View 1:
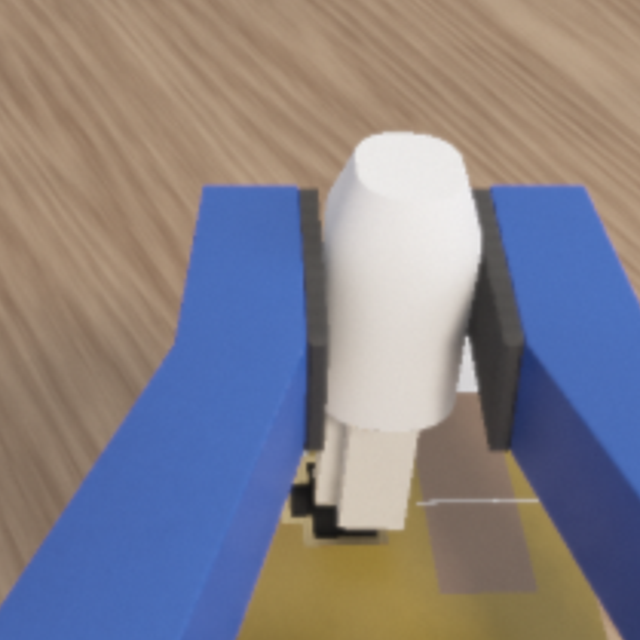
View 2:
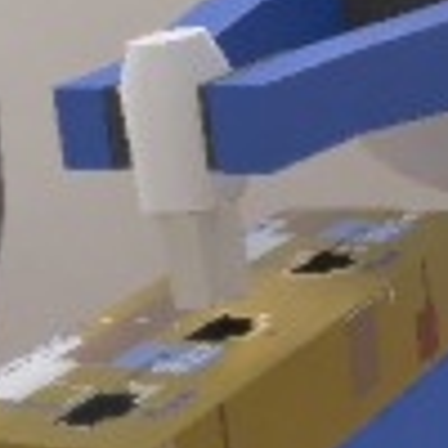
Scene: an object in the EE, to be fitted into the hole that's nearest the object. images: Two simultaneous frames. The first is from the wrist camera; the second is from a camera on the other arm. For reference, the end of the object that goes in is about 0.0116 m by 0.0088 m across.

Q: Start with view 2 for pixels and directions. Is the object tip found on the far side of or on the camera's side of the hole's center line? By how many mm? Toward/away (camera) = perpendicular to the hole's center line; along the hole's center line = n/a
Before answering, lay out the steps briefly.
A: View 2: tip at (214, 297), hole at (221, 328)
View 1: tip at (367, 491), hole at (341, 499)
Let g be the gap along the axis, d the offset away from view 2's camera, and s the offset to the right in view 2
s ≈ -0.4 mm
In view 2 it looks 4.7 mm out along the axis: 0.95 g + 0.3 d = 4.7
In view 1 it looks 1.0 mm out along the axis: 0.72 g - 0.53 d - 0.44 s = 1.0
Solving: g = 3.8 mm, d = 3.6 mm
Answer: Far side, 3.6 mm
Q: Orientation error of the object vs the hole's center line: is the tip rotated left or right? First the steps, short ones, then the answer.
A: Tip at (214, 297)
30 mm back along its center line: (179, 103)
If it were straight, that would be at (189, 102)
The difference has a component of 9.7 px left
At about 6.83 px/mm, that's 9.7 / 6.83 = 1.4 mm
Its rear end leans asin(1.4 / 30) = 3° that way, so its tip points right
Answer: Right
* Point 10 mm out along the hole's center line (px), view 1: (344, 429)
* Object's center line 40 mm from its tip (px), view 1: (410, 166)
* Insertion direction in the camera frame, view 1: [0.00, 0.80, 0.60]
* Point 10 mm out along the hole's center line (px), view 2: (213, 264)
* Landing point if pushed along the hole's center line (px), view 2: (217, 321)
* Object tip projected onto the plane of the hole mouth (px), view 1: (365, 517)
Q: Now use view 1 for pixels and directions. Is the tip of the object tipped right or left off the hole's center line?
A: Left
